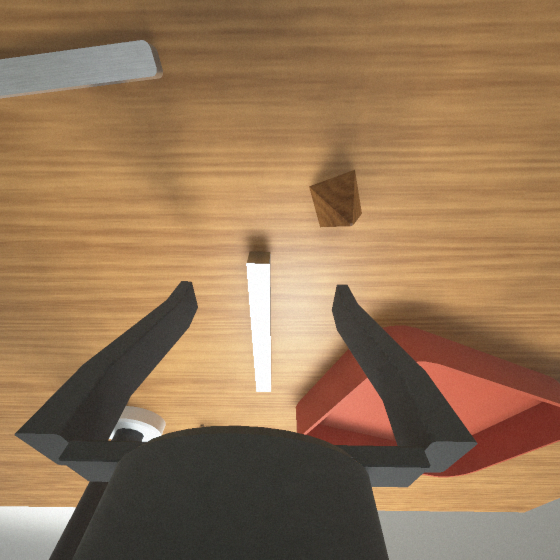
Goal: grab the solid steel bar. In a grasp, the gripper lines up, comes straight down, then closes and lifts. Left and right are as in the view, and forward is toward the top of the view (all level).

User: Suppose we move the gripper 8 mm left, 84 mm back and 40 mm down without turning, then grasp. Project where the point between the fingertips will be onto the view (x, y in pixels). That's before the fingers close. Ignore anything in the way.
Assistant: (262, 334)

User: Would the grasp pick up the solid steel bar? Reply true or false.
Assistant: true
